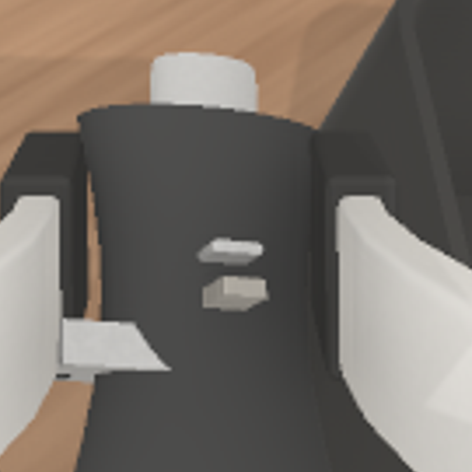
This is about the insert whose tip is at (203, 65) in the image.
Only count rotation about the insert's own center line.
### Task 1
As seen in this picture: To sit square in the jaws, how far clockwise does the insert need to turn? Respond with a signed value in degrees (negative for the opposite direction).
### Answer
-19
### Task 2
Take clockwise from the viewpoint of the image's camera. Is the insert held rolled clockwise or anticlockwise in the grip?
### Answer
Clockwise
